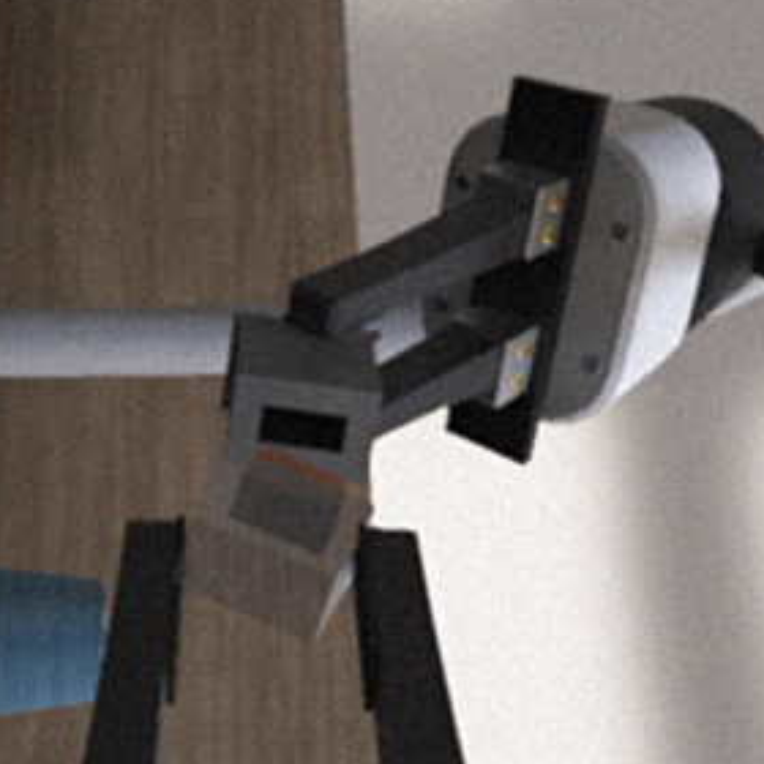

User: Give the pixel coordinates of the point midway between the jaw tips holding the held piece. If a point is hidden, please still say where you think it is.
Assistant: [270, 547]

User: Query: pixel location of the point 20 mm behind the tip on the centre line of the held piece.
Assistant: [284, 511]

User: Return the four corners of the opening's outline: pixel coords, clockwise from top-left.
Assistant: [262, 404], [349, 416], [342, 454], [256, 441]

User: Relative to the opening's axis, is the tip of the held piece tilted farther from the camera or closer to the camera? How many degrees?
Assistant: 17° farther

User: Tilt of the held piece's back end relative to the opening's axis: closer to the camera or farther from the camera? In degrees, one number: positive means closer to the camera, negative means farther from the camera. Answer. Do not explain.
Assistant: 17

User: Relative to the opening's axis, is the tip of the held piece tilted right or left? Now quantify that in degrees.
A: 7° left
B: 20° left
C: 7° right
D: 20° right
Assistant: C

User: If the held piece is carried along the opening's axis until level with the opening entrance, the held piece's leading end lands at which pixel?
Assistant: [299, 445]

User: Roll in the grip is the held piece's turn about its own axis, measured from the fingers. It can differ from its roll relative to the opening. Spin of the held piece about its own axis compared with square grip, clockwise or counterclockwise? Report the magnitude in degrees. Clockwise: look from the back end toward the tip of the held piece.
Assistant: 18° clockwise

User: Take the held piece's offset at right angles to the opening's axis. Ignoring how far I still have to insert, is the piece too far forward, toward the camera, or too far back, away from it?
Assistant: It's too far back.

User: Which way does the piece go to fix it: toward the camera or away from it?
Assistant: Toward the camera, 3 mm.

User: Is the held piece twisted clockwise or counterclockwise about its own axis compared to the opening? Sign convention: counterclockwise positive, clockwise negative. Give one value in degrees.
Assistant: -11

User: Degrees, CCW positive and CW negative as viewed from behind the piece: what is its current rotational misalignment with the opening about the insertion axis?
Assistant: -11°

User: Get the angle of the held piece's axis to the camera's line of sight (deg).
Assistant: 15

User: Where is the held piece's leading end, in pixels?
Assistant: [300, 477]

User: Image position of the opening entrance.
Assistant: [302, 429]

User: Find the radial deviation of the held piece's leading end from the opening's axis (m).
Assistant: 0.003
